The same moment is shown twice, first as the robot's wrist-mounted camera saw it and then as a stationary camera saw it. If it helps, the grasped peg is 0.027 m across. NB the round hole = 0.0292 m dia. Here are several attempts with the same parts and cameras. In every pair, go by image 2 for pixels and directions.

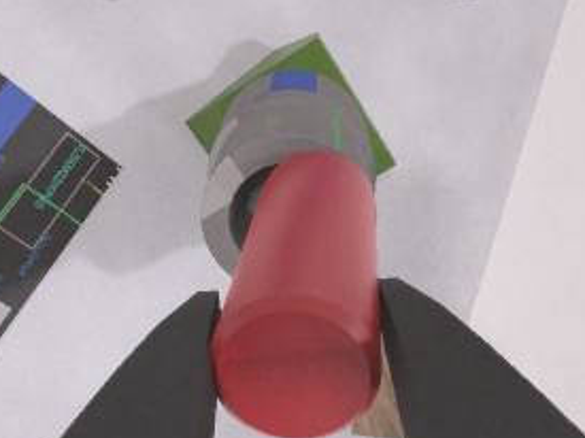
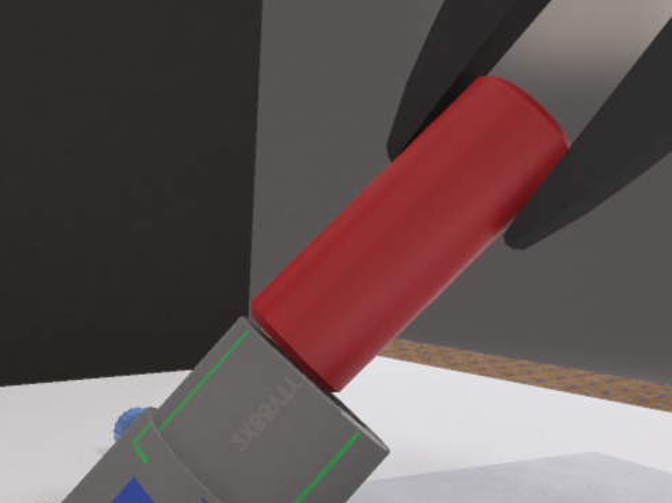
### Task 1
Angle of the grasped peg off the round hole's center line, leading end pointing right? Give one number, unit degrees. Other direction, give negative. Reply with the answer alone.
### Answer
-3
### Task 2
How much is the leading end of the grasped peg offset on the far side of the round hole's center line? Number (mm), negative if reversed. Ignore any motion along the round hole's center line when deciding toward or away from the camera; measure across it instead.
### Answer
-2
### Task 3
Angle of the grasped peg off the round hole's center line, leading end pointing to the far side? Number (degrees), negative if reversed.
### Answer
1
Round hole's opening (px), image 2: (315, 381)
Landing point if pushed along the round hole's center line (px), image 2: (286, 355)

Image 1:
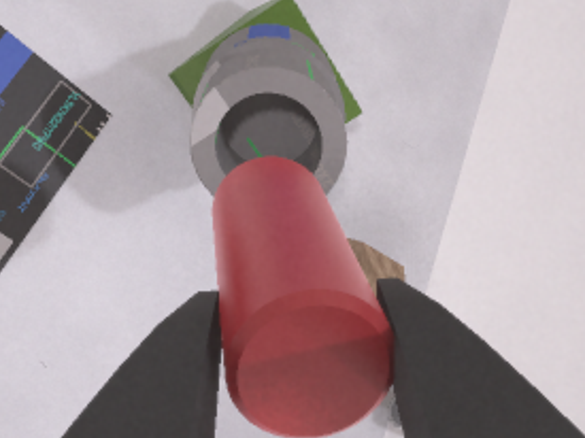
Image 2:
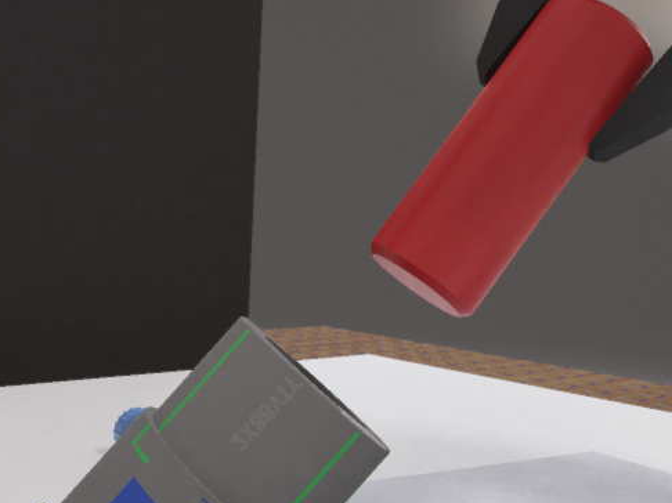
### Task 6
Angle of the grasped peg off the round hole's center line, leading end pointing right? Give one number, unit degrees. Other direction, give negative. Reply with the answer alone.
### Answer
6
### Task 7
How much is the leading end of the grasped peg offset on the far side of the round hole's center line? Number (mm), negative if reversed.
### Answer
6
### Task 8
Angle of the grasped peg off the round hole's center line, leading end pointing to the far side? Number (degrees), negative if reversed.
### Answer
-1
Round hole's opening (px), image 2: (315, 381)
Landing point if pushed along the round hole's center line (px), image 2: (323, 387)
